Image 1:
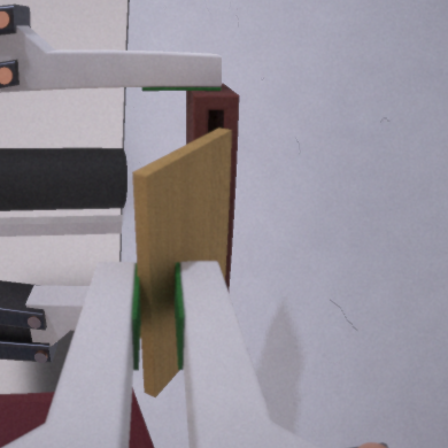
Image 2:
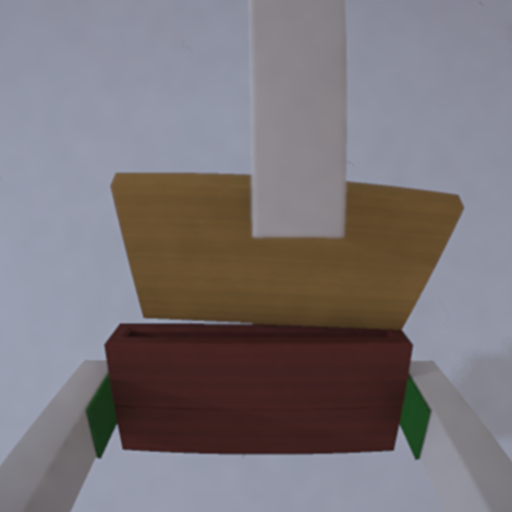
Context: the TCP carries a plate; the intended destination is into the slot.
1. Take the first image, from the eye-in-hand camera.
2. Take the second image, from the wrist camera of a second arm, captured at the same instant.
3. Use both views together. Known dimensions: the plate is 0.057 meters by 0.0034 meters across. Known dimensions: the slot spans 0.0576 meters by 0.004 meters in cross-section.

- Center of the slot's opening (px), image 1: [213, 217]
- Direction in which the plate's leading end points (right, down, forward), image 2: [-0.03, 0.58, 0.81]
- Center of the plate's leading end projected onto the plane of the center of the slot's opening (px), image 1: [221, 229]
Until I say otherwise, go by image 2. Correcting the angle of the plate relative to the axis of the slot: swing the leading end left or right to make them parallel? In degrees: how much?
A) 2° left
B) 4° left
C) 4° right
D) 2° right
C
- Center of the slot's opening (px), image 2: [258, 332]
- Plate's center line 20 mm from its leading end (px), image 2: [284, 254]
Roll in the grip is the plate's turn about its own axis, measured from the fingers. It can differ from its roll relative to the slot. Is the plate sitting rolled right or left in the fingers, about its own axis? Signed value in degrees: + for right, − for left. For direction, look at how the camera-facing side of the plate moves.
1
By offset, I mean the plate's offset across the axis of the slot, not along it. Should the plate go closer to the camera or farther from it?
Closer
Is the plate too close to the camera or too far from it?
Too far
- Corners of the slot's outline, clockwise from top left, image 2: [129, 328], [387, 329], [392, 336], [125, 335]
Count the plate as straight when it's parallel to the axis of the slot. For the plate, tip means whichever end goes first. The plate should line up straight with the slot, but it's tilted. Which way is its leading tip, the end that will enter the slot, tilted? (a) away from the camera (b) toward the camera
a
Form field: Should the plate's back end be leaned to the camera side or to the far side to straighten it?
The back end should be leaned 33° to the far side.
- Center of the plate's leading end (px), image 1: [222, 233]
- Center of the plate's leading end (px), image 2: [275, 318]
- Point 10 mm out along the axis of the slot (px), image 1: [218, 233]
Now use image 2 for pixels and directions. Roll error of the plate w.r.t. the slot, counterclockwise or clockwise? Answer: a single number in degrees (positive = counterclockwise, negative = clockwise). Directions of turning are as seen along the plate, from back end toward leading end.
0
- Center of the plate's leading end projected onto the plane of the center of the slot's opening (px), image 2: [275, 328]
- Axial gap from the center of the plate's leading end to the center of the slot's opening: 2.4 mm
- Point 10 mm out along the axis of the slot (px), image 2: [258, 288]
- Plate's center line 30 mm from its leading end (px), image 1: [161, 289]
